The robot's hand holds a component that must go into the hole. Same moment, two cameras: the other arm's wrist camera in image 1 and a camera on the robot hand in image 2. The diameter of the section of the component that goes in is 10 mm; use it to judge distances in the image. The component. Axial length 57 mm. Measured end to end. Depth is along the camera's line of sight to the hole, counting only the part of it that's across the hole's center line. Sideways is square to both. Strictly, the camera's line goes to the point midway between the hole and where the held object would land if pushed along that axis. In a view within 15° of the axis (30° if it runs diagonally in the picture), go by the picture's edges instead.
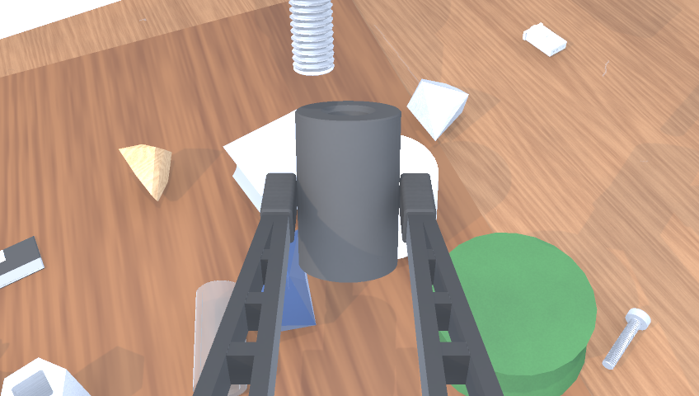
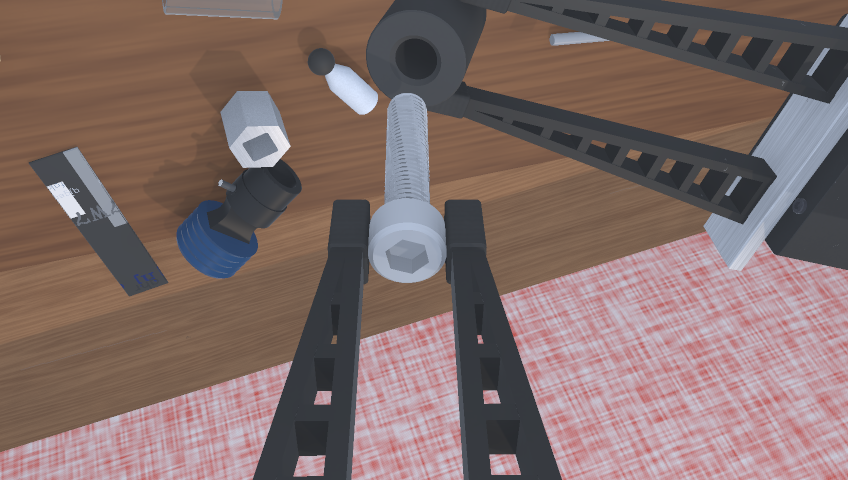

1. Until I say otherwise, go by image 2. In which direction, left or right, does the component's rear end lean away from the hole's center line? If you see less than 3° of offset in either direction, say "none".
Right

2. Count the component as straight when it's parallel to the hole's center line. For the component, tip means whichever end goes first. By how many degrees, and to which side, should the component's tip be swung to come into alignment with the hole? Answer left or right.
13 degrees, right

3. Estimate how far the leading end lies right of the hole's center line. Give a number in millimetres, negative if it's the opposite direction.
3.9

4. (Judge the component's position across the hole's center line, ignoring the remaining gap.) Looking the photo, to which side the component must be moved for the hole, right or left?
Left

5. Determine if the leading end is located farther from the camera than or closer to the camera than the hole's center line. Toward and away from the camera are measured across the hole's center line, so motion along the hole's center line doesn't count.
Farther

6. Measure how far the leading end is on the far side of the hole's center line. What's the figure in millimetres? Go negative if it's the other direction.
7.7
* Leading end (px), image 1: (313, 68)
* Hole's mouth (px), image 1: (348, 110)
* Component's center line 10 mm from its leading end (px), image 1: (311, 27)
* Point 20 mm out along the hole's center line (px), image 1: (348, 26)
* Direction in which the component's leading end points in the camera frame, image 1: [0.02, 0.85, 0.52]
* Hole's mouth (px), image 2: (415, 61)
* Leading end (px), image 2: (407, 109)
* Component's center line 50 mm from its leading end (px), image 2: (407, 233)
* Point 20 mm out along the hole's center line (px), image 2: (397, 92)
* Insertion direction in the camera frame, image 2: [0.19, -0.54, 0.82]
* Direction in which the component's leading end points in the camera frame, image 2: [-0.01, -0.63, 0.78]
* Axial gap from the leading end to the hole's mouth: 10.5 mm
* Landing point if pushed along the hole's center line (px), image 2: (415, 92)
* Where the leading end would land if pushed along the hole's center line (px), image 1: (314, 112)
